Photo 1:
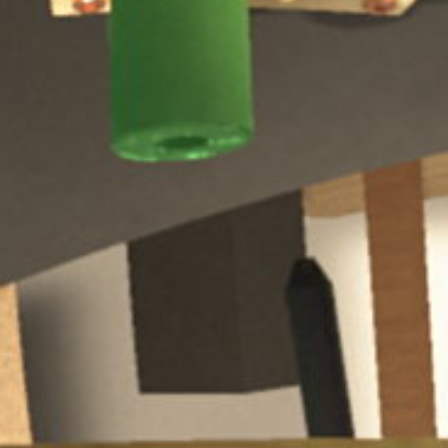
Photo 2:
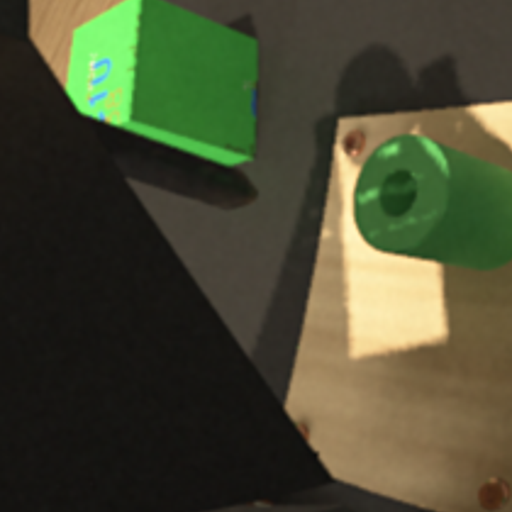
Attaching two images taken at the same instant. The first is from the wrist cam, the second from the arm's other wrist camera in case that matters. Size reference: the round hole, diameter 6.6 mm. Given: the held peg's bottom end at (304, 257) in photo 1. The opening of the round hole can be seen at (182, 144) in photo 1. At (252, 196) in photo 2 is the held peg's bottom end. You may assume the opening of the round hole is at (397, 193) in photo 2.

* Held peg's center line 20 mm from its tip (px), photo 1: (329, 420)
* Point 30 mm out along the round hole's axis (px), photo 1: (199, 390)
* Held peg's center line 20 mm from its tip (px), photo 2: (131, 155)
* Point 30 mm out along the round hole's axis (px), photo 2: (245, 147)
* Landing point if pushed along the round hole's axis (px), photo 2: (324, 213)
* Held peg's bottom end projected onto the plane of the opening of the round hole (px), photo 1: (296, 133)

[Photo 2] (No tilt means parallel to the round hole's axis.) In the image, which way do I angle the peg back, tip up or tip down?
Tip up

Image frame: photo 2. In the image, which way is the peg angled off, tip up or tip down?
Tip down

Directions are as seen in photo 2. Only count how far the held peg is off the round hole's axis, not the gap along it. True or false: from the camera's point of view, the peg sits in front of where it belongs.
False

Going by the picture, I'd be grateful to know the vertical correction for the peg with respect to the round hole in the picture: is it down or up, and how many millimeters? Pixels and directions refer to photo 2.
Up, 6 mm

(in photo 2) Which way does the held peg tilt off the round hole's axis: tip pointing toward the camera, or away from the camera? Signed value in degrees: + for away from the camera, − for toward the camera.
-6

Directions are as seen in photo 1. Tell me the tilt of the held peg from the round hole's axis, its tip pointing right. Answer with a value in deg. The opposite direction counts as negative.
-5

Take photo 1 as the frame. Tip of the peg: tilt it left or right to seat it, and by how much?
Right by 5°
